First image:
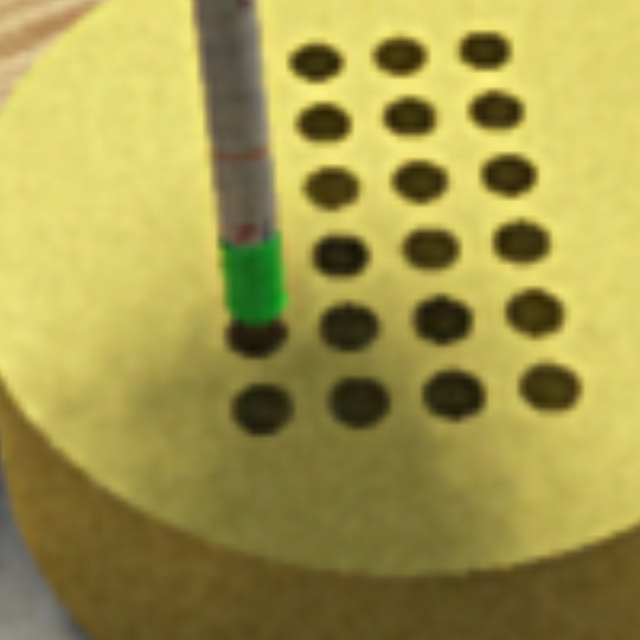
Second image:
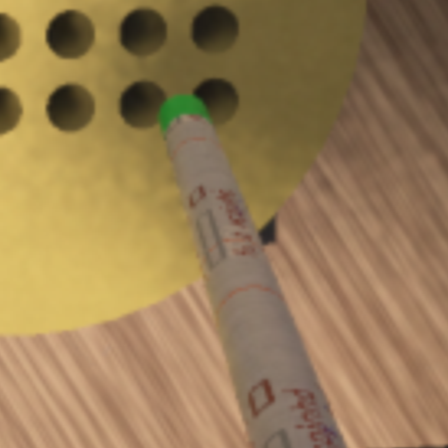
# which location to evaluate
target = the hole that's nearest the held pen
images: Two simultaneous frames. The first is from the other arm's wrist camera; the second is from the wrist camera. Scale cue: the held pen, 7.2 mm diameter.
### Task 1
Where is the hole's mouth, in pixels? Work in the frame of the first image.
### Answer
[255, 333]
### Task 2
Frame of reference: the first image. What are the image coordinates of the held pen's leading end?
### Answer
[256, 309]
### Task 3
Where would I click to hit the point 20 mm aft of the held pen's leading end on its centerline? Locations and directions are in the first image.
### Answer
[242, 170]
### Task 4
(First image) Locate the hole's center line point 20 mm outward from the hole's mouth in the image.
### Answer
[250, 224]
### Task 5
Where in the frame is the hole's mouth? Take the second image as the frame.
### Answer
[143, 104]
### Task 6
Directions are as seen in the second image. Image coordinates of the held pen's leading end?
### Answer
[182, 116]
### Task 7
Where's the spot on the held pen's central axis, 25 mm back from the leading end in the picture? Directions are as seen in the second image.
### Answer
[200, 166]
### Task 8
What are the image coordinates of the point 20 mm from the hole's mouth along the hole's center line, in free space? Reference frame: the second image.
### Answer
[182, 135]
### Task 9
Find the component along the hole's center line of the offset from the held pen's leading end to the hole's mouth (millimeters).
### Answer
9
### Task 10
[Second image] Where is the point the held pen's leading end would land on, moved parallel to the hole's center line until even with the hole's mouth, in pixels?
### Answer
[165, 103]
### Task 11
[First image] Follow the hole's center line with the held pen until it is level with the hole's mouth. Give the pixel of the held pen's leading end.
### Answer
[259, 356]
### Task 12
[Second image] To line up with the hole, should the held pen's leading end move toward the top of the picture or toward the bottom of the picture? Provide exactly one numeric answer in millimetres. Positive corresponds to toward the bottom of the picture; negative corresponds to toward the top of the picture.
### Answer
0
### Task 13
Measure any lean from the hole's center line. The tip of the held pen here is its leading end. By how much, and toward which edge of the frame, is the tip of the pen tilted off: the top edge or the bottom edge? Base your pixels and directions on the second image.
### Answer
2° toward the top edge
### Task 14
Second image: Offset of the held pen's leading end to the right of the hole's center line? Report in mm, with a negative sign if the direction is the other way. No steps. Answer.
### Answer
3
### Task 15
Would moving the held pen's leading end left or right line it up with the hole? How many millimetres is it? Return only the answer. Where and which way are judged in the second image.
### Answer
3 mm left
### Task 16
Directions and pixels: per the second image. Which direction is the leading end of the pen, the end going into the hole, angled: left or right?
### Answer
right
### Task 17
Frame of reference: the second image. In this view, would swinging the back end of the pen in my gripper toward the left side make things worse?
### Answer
Yes
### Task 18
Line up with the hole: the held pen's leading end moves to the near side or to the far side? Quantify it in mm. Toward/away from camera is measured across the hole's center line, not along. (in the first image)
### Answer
3 mm to the far side
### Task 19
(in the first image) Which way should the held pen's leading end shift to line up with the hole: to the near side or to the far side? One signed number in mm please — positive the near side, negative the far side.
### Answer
-3
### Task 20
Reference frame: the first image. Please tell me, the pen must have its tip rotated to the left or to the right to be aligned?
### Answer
To the left.
